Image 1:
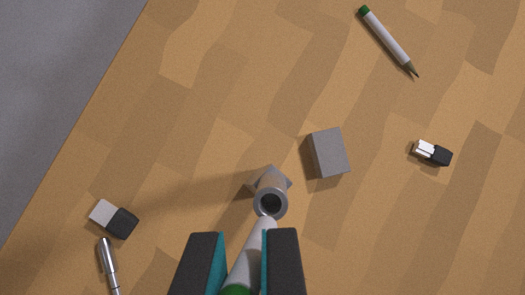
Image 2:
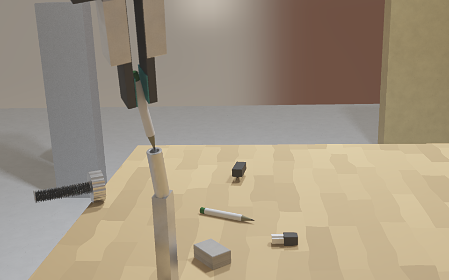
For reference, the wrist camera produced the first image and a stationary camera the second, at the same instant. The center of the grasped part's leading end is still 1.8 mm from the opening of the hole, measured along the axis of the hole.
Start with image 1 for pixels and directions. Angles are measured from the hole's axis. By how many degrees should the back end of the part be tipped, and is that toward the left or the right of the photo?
4°, toward the right.
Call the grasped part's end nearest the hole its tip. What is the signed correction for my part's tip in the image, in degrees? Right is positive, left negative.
-4°
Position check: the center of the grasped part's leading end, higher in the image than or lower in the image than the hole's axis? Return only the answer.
Lower
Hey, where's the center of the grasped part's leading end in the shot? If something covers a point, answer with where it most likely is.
[270, 214]
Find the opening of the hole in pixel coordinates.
[270, 204]
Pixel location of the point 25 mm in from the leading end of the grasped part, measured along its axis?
[264, 231]
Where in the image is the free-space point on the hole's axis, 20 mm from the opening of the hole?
[269, 216]
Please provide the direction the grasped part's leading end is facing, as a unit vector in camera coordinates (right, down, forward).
[0.13, -0.06, 0.99]
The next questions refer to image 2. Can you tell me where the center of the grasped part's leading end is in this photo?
[155, 150]
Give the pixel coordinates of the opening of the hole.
[154, 150]
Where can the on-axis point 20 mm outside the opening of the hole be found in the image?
[150, 133]
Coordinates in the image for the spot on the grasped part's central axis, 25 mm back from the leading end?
[148, 128]
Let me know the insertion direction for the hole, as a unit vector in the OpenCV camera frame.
[0.10, 0.88, 0.46]
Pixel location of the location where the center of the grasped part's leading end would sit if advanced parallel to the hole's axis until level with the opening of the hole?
[155, 152]
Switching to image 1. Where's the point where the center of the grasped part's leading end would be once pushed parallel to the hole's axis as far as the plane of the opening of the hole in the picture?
[270, 213]
